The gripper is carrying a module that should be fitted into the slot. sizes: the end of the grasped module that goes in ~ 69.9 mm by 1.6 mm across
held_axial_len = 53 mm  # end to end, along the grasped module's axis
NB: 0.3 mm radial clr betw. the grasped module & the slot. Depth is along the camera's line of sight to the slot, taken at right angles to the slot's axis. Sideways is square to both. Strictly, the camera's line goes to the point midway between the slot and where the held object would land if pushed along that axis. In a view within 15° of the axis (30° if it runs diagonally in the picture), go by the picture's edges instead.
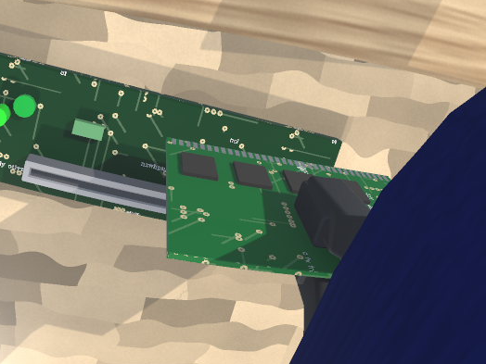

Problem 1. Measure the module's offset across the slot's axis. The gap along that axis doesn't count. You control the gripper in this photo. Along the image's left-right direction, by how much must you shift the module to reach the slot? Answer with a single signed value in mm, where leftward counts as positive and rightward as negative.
+40.6 mm
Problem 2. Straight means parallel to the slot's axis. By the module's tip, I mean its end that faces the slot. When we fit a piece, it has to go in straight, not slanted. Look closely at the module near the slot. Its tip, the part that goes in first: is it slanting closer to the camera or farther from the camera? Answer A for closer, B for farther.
A
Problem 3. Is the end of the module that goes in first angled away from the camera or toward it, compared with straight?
toward
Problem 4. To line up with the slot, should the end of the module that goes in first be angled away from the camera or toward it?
away
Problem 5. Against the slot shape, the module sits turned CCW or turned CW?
CCW
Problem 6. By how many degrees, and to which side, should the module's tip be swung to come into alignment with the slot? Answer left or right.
9 degrees, left
